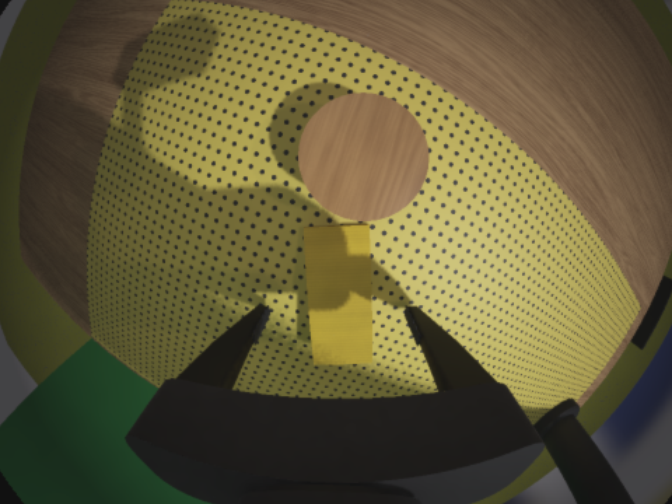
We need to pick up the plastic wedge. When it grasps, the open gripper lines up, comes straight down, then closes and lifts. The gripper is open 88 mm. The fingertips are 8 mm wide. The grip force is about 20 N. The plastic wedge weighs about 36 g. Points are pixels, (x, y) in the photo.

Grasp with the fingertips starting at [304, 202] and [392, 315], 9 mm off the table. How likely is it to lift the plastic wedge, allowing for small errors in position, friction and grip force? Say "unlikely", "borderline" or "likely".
unlikely
